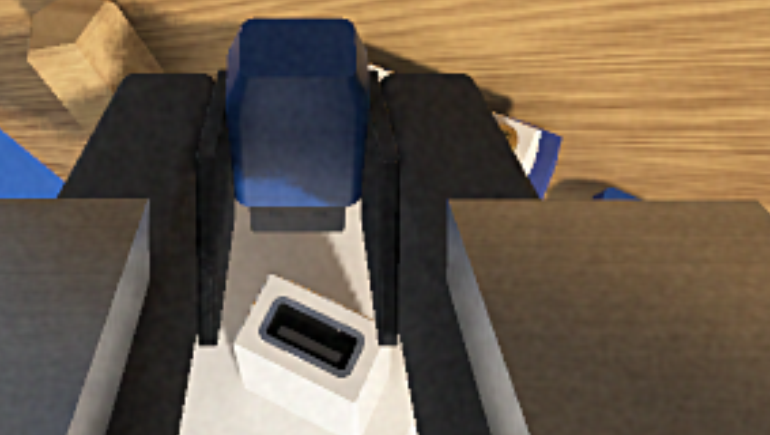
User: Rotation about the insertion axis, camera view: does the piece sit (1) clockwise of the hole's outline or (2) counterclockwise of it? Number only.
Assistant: 2

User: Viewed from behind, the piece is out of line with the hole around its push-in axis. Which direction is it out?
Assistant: Counterclockwise

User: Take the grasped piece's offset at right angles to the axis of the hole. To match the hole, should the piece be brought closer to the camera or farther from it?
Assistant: Closer

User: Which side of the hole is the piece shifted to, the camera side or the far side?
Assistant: The far side, 5.5 mm.

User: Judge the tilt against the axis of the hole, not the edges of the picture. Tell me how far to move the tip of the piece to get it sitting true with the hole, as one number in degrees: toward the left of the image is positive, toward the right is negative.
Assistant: -3°
